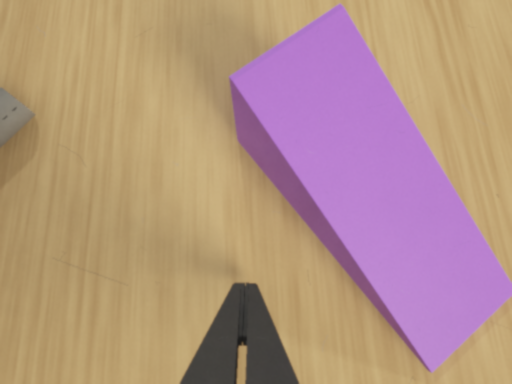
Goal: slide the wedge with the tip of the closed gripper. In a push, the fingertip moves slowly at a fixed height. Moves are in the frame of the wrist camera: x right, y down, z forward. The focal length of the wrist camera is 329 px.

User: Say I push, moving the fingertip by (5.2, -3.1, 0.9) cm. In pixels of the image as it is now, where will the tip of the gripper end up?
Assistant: (372, 204)

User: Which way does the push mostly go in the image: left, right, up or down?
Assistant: right

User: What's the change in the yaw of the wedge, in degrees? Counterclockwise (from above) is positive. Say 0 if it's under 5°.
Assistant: 28
